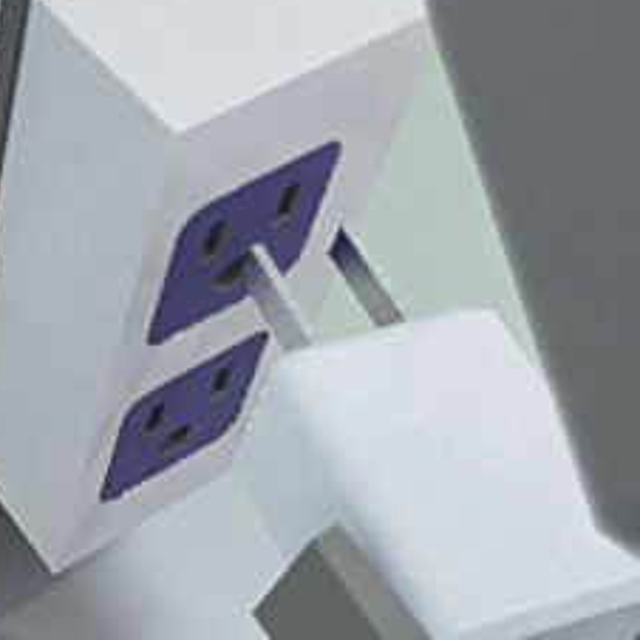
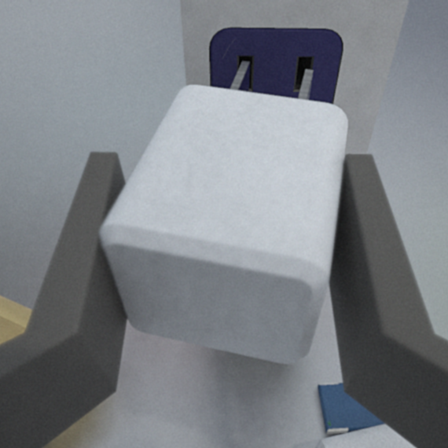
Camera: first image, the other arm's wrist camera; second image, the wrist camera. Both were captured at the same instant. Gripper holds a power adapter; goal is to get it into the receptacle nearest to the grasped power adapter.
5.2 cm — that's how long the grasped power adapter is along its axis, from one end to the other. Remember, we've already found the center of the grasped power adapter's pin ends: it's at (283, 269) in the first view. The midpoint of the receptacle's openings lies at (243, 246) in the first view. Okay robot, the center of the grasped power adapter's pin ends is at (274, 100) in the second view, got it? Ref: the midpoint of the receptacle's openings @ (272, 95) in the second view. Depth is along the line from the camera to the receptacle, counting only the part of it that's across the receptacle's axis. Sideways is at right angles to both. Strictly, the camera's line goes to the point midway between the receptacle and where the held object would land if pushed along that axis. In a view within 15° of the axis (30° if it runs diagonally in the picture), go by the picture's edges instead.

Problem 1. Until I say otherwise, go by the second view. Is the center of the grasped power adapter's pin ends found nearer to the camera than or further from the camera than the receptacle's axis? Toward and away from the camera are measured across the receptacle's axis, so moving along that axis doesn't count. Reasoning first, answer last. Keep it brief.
The second view: leading end at (274, 100), receptacle at (272, 95)
The first view: leading end at (283, 269), receptacle at (243, 246)
Let g be the gap along the axis, d the offset away from the second view's camera, and s the offset to the right in the second view
s ≈ 0.3 mm
In the second view it looks 1.1 mm out along the axis: 0.52 g + 0.86 d = 1.1
In the first view it looks 5.5 mm out along the axis: 0.93 g + 0.32 d + 0.16 s = 5.5
Solving: g = 6.8 mm, d = -2.9 mm
Answer: nearer
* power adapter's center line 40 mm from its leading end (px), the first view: (466, 559)
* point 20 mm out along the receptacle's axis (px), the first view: (354, 358)
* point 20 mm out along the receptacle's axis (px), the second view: (278, 149)
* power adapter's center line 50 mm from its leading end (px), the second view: (212, 296)
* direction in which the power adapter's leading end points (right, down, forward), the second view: [0.23, -0.73, 0.64]
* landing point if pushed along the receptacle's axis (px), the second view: (272, 84)
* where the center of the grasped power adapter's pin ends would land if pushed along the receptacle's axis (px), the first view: (246, 233)
